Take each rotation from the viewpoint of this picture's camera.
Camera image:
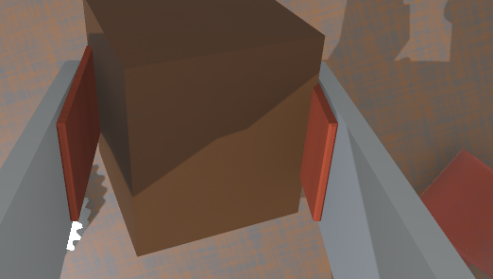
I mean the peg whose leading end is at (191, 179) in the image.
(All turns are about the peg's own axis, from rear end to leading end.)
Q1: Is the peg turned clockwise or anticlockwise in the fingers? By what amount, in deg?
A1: 20 deg anticlockwise
